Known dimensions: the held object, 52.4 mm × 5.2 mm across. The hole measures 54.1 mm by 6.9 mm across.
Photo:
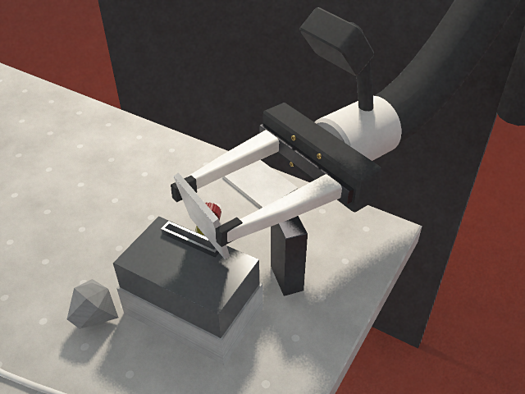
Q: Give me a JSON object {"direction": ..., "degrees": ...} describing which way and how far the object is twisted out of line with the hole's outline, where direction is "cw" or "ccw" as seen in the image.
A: {"direction": "cw", "degrees": 22.1}
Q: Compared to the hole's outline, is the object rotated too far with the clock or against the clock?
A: with
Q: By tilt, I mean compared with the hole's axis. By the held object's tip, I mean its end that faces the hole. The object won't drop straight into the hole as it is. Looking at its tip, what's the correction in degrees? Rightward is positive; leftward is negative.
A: -6.1°
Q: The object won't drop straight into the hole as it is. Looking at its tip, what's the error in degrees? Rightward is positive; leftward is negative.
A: +6.1°
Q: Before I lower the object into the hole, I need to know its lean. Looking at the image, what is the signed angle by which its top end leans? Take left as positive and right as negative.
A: 6.1°
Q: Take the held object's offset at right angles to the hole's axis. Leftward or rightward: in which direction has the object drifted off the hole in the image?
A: Rightward
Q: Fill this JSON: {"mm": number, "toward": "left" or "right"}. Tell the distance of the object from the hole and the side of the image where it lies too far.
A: {"mm": 16, "toward": "right"}
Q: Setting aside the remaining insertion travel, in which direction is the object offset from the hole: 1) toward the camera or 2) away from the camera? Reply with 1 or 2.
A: 1
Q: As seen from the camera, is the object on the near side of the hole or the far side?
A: near
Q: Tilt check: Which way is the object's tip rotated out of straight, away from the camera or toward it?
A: The tip is rotated 19.0° away from the camera.
